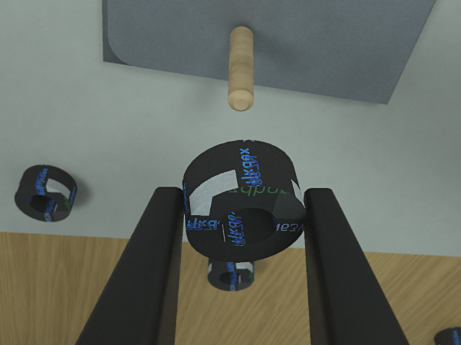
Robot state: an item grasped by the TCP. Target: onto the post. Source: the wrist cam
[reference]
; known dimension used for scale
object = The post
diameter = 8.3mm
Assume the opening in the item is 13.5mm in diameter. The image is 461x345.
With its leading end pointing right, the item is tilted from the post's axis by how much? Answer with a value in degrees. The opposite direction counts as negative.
-7.9

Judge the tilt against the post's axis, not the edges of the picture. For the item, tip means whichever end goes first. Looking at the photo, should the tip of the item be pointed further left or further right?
It should be pointed further right.

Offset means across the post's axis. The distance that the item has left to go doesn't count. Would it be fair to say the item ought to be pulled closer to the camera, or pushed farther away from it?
pushed

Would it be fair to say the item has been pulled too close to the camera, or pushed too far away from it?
pulled

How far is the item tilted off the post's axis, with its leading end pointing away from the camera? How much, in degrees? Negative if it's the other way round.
-1.9
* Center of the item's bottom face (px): (238, 181)
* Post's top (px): (240, 104)
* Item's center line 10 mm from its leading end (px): (244, 213)
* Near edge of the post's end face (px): (240, 98)
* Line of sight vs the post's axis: 36.8 degrees
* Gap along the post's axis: 46.0 mm
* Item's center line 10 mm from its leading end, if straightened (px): (238, 212)
